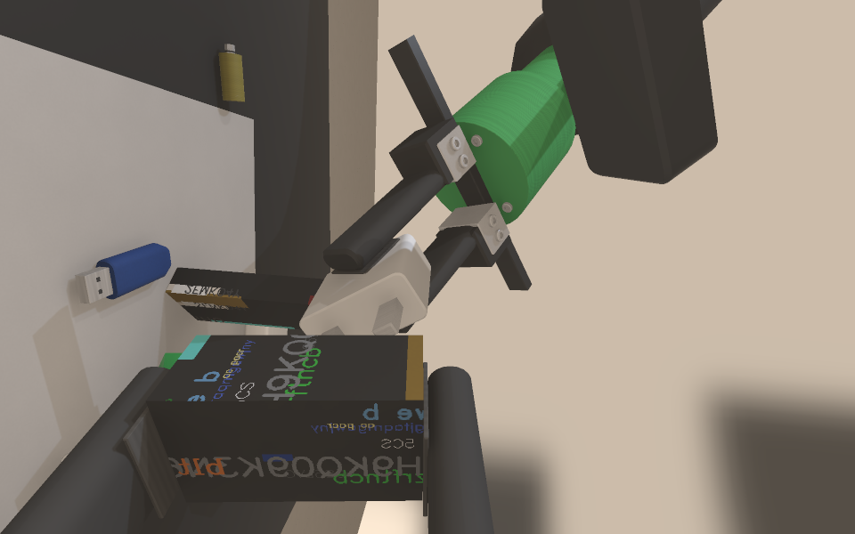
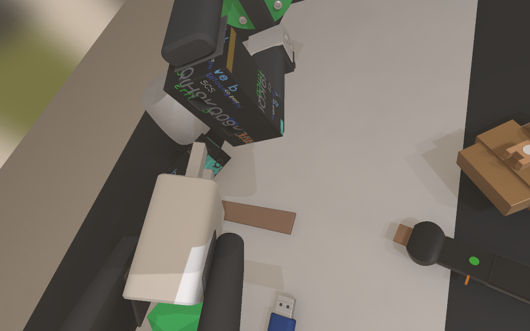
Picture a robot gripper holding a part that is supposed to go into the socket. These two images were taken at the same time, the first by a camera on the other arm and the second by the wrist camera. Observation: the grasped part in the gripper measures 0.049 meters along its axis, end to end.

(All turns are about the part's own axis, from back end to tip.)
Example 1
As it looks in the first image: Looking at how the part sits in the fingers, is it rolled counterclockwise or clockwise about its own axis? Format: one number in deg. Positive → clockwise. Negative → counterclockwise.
-2

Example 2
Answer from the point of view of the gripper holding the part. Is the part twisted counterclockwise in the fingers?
no

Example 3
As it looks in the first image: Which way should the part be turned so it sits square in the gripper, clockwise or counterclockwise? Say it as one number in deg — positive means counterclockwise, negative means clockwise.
-2
